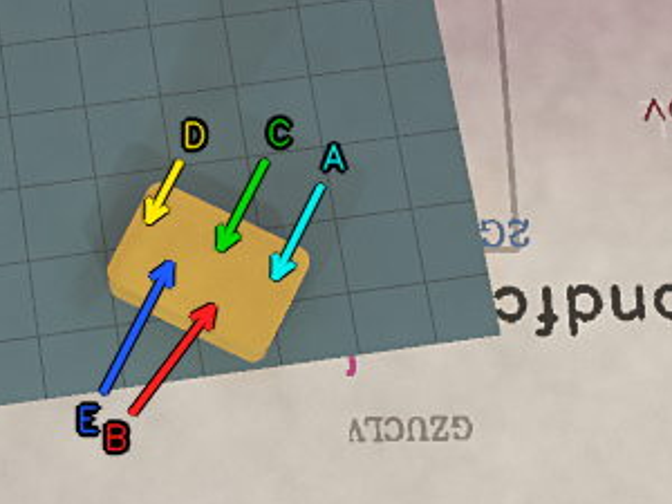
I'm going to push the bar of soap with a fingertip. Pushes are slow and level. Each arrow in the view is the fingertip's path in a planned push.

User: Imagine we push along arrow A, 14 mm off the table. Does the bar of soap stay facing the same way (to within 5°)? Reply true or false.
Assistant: false
